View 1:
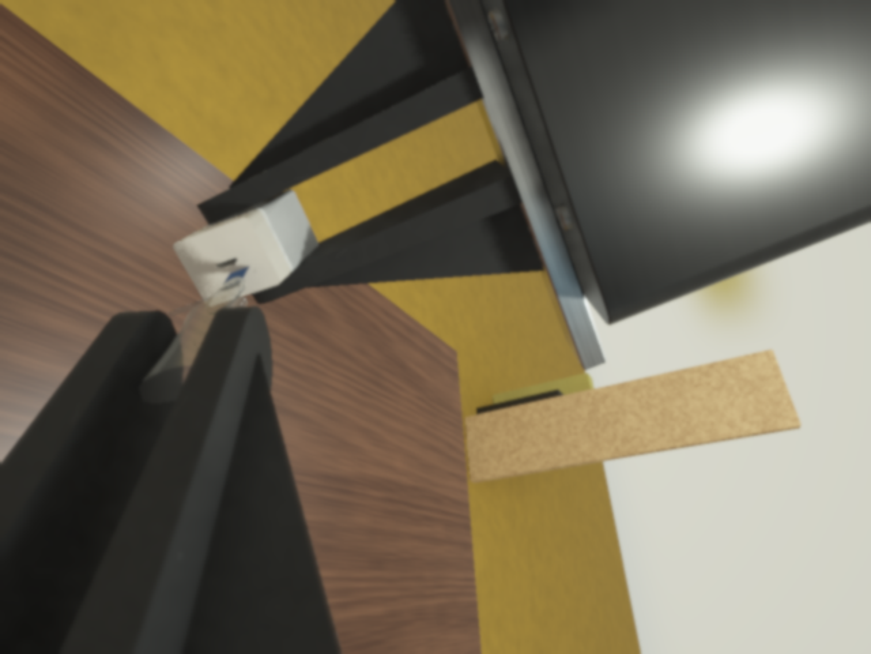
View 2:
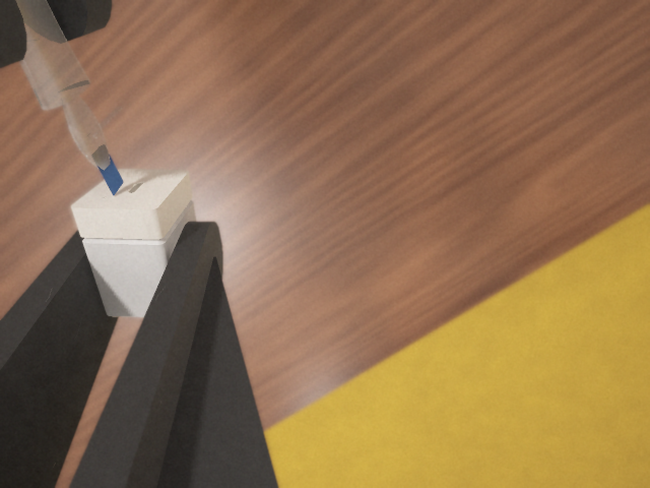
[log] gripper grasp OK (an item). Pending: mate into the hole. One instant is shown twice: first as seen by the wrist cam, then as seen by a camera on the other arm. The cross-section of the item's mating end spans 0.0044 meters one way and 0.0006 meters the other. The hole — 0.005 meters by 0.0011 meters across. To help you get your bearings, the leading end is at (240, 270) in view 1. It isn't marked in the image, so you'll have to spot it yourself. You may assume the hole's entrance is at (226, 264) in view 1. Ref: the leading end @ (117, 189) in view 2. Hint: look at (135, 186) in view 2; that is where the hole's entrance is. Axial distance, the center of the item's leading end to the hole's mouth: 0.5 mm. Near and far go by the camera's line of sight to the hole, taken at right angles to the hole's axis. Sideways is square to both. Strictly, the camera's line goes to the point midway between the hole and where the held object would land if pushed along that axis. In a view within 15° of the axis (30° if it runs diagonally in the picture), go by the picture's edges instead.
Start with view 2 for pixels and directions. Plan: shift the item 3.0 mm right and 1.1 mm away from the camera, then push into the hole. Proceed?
Not yet. Swing the item's tail end 11° right and 6° away from the camera, pivoting on its leading end. Then make that move, and push it straight in.
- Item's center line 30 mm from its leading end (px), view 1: (192, 351)
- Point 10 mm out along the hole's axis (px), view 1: (200, 283)
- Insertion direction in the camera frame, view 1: [0.14, -0.45, 0.88]
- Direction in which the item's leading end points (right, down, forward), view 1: [-0.07, -0.49, 0.87]
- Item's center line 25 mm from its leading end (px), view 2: (36, 35)
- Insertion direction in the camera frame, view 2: [-0.02, 0.86, 0.51]
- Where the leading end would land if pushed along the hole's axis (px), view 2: (118, 191)
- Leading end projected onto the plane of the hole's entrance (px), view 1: (241, 269)
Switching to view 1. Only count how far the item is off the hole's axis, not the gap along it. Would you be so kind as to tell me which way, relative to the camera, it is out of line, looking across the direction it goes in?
Toward the camera
